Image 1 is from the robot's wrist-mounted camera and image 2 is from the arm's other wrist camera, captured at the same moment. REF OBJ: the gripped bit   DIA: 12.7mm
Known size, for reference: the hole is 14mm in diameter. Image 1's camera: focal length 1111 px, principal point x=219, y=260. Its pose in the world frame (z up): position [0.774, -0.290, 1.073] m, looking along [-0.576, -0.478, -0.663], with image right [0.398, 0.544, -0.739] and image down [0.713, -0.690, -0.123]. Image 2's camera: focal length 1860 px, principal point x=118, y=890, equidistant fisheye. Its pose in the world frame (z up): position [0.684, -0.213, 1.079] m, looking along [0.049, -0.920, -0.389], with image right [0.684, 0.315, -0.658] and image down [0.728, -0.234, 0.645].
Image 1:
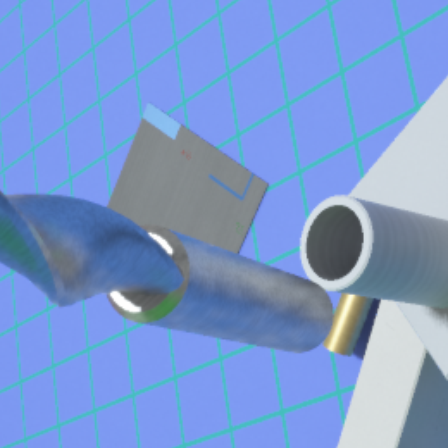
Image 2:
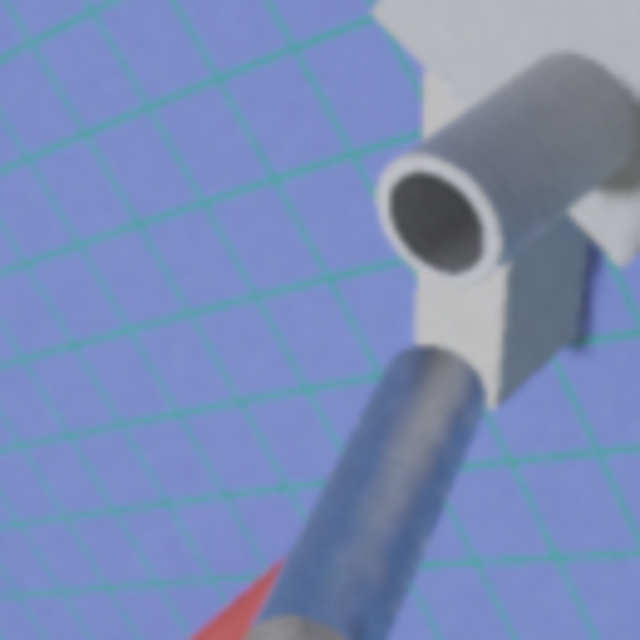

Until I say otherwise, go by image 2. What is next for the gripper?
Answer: Tilt the gripped bit's tail end 12° up in the image and 18° away from the camera, pivoting on its leading end. Shift the gripped bit 14.7 mm up in the image and 4.8 mm toward the camera. Then guide it straight in.

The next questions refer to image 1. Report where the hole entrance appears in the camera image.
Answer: x=333, y=242

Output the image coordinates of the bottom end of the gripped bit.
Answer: x=301, y=316

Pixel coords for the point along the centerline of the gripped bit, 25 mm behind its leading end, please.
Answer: x=239, y=299

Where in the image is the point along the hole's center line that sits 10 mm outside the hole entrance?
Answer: x=296, y=235

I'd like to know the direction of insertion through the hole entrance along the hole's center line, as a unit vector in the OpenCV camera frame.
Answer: [0.74, 0.12, 0.66]

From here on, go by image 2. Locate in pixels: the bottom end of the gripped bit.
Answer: x=436, y=386

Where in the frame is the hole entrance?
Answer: x=436, y=223

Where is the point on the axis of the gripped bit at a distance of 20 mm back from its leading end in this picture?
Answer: x=393, y=478

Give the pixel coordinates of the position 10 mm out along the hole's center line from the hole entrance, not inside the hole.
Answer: x=387, y=261

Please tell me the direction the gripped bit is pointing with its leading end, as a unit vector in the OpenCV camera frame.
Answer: [0.36, -0.70, 0.62]

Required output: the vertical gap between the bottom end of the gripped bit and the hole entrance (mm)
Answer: 12.7

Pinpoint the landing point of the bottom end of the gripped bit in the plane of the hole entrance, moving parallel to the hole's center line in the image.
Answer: x=495, y=334

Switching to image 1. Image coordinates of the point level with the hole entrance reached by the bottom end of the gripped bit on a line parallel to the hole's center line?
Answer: x=350, y=322

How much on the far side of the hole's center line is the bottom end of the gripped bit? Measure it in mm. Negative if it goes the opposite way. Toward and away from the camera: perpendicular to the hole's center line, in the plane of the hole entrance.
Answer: -7.1

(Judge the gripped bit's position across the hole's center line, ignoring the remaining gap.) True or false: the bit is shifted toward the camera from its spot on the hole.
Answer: True
